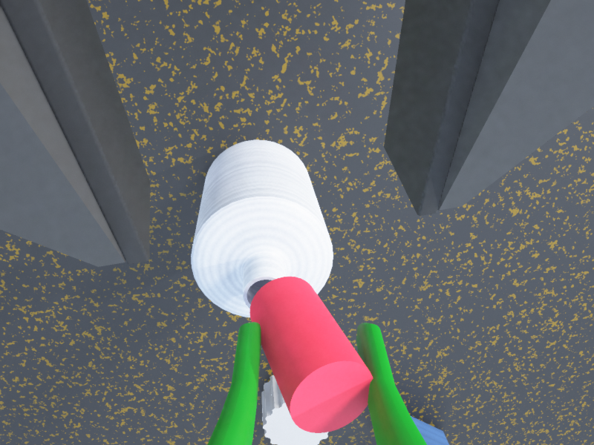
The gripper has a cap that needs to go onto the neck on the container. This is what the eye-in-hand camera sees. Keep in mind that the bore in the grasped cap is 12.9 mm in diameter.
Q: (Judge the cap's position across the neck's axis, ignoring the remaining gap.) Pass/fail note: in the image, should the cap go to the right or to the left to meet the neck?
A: To the left
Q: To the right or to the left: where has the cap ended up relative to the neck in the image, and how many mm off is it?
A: To the right, 4 mm
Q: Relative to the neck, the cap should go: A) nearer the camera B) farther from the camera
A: A
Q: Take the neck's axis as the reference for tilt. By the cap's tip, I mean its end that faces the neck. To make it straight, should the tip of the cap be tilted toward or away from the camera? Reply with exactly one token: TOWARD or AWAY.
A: TOWARD
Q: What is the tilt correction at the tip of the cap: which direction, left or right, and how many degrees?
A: Right, 13°
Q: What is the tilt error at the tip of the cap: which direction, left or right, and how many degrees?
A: Left, 13°
